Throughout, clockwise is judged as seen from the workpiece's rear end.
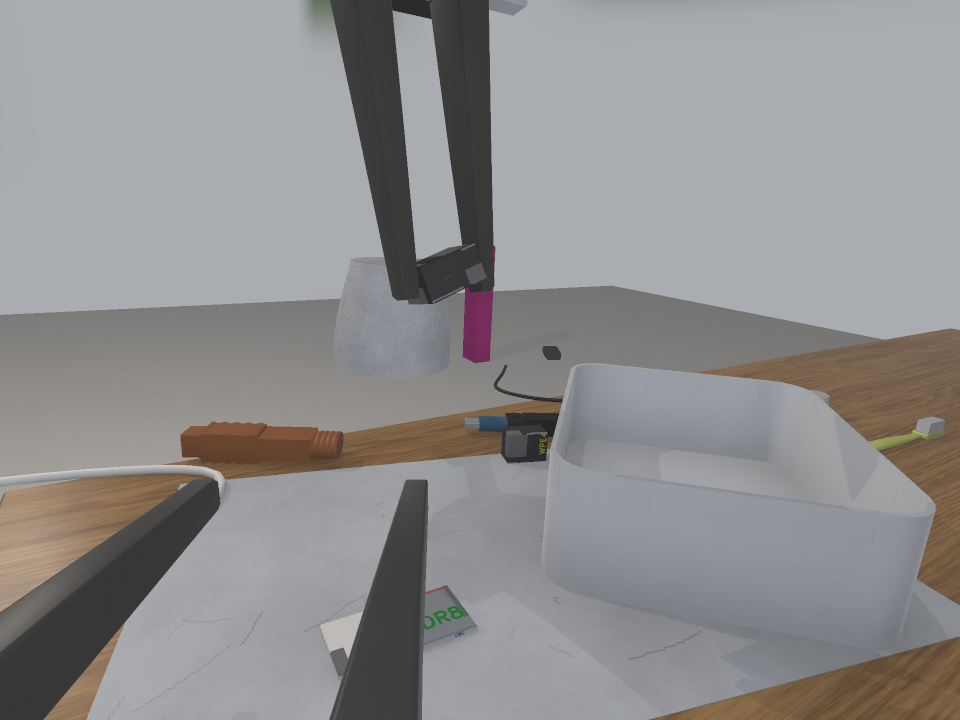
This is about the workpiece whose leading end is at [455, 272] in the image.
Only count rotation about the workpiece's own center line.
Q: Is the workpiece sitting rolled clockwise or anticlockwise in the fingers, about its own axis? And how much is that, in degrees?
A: 17.4° clockwise
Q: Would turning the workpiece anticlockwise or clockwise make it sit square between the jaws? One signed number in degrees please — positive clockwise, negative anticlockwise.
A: -17.4
